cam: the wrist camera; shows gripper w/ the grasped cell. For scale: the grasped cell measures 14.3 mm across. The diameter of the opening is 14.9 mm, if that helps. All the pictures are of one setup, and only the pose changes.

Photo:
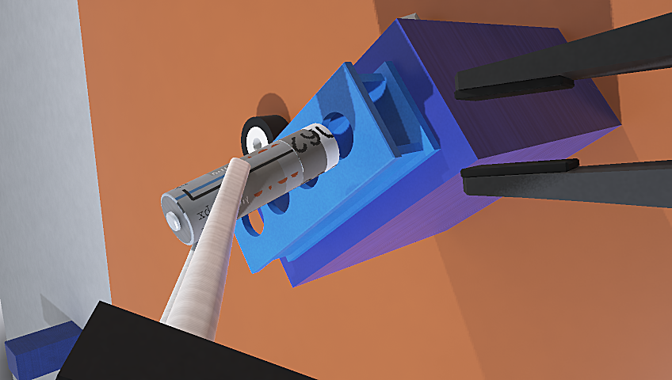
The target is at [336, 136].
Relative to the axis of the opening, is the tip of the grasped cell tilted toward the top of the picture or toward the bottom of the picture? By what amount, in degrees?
up, 14.5°
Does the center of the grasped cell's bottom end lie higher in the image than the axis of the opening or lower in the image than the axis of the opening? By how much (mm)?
lower, 2.2 mm
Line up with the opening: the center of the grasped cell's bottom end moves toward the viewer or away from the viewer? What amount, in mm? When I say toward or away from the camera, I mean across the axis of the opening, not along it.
away, 2.4 mm

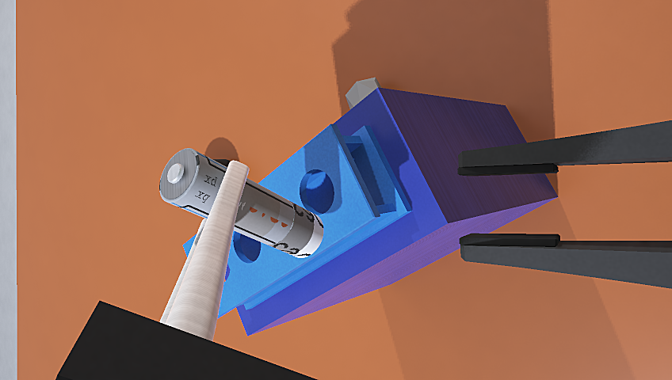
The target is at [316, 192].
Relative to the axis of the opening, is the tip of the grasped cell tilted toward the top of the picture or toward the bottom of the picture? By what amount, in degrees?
down, 24.4°
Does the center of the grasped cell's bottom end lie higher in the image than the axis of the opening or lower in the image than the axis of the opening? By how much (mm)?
lower, 13.1 mm
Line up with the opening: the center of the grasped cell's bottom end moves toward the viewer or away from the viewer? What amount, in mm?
away, 2.0 mm

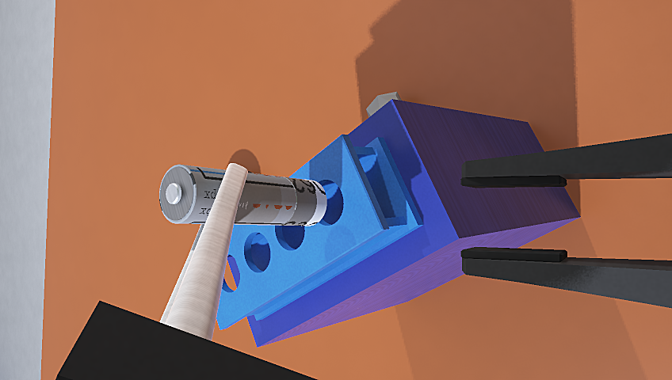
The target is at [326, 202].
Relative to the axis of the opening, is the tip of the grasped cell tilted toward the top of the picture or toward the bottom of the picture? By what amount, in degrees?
down, 4.7°
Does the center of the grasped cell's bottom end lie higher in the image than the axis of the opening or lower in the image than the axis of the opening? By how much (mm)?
higher, 0.2 mm
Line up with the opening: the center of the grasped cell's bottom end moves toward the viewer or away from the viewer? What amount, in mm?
away, 0.1 mm

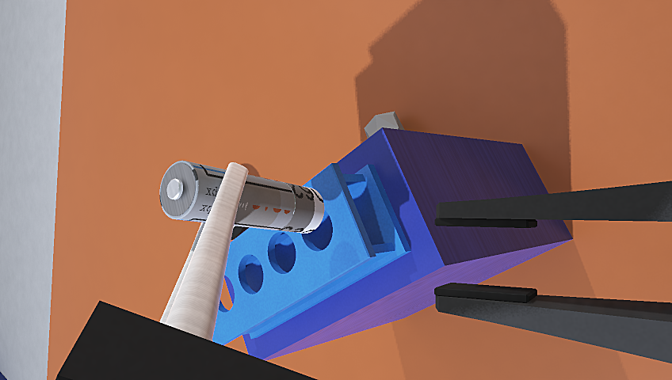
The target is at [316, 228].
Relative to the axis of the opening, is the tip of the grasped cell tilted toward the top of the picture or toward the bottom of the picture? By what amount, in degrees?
down, 7.5°
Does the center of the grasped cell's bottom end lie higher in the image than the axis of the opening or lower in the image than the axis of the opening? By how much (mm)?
higher, 6.1 mm
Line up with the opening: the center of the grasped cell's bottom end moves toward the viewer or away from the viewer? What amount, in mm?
away, 5.7 mm

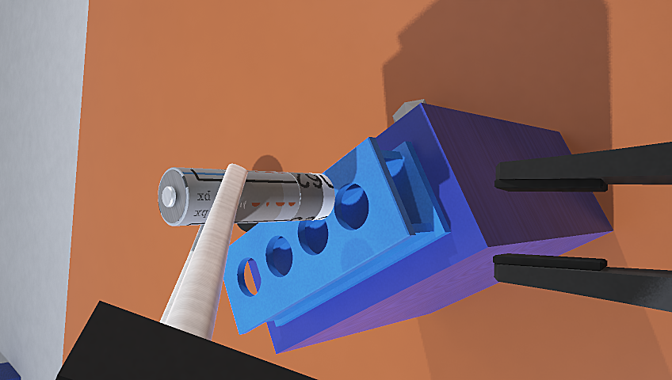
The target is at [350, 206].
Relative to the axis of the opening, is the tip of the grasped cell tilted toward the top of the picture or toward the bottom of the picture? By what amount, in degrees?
0.0°
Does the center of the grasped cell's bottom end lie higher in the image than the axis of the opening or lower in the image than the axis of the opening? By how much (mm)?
higher, 3.2 mm
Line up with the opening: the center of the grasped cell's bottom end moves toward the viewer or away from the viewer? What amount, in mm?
toward, 4.2 mm

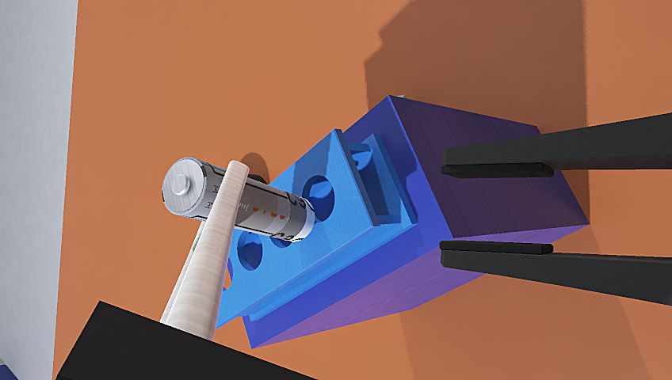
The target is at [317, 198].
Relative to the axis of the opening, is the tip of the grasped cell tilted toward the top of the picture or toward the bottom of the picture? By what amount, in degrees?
down, 11.0°
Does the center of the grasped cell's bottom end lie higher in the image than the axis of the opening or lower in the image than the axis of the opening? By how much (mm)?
lower, 6.3 mm
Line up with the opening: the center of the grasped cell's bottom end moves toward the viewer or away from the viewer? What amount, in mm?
toward, 5.8 mm

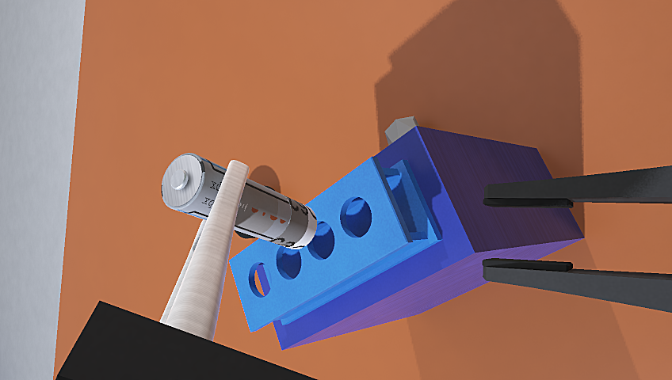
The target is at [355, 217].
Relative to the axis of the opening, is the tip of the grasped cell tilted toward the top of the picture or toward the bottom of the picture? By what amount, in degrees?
down, 14.5°
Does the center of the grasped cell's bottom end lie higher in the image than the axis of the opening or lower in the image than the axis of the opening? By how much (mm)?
lower, 2.6 mm
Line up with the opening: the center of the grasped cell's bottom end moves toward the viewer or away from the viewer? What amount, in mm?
away, 2.6 mm

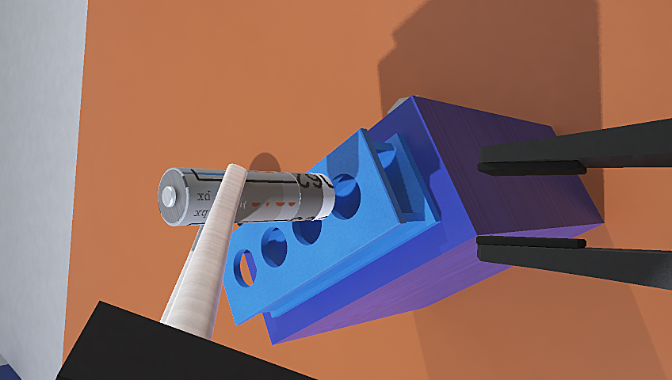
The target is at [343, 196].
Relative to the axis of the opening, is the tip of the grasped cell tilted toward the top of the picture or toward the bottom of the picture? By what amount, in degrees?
0.0°
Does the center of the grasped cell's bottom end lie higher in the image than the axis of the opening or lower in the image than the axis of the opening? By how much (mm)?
0.0 mm
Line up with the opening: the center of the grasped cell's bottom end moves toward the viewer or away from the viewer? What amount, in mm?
0.0 mm
